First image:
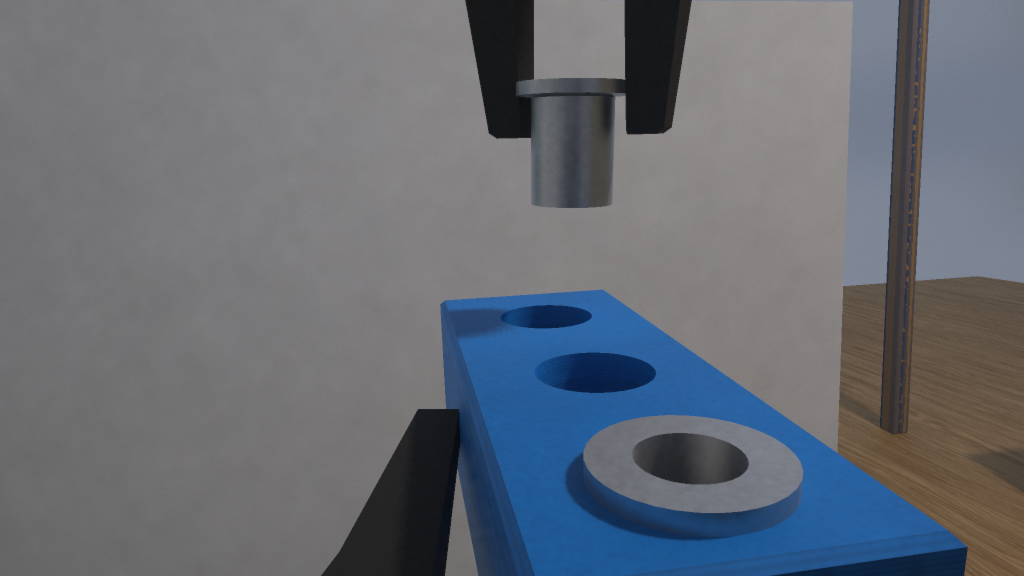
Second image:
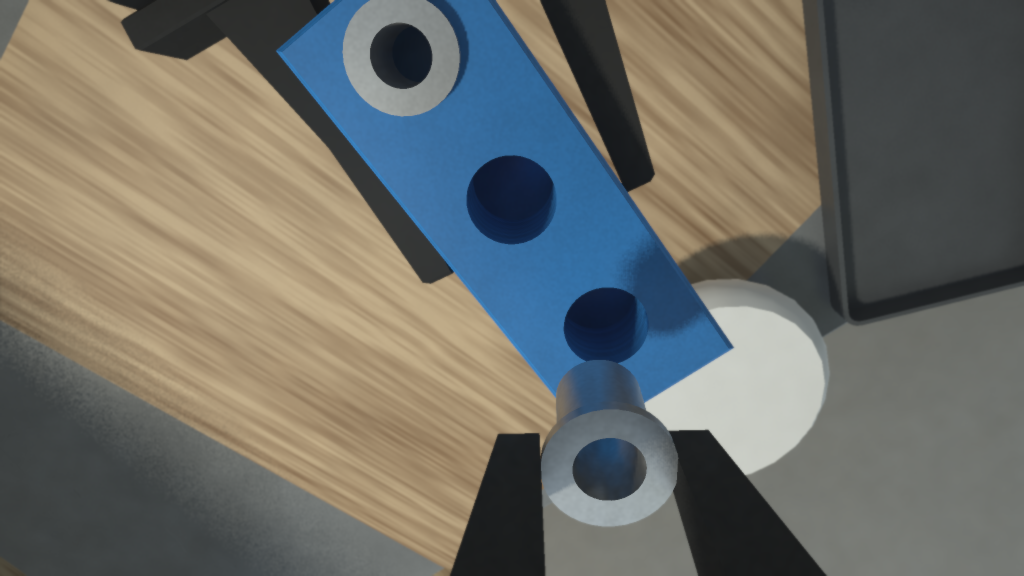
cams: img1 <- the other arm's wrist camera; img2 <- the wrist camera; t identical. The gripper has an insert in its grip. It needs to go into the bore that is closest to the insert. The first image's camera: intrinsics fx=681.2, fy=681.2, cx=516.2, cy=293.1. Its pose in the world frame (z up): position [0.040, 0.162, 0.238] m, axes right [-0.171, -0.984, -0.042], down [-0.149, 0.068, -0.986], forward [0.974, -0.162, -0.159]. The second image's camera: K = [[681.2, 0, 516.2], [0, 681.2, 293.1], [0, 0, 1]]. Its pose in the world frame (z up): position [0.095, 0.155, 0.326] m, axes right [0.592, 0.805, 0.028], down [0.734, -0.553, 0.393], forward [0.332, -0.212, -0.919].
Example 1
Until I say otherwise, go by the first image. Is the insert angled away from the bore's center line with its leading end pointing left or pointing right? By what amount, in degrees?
1° left

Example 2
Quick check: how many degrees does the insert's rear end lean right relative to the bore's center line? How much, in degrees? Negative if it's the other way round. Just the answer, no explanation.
1

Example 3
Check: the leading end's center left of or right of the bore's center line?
Right

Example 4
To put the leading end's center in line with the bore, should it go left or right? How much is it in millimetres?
4.5 mm left

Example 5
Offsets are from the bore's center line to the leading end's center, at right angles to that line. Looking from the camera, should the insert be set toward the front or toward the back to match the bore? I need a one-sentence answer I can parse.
It should be set toward the front.

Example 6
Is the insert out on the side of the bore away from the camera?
Yes

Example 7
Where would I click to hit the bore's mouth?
(546, 316)

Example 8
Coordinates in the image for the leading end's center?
(571, 203)

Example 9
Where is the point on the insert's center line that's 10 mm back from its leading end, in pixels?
(572, 141)

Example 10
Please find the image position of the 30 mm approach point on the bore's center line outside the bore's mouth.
(542, 130)

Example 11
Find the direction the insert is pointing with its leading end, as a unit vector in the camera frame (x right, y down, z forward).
[0.01, 0.97, 0.23]

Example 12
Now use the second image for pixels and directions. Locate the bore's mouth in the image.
(606, 327)

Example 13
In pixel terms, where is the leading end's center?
(598, 398)

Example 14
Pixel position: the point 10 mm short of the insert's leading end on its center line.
(603, 432)

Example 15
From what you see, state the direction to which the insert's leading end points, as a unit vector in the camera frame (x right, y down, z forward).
[0.04, -0.35, 0.94]

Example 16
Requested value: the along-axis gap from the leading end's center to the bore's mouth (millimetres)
18.3

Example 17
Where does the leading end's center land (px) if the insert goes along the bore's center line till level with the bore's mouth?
(588, 348)

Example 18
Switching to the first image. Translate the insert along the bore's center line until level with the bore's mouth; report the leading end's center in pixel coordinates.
(572, 311)
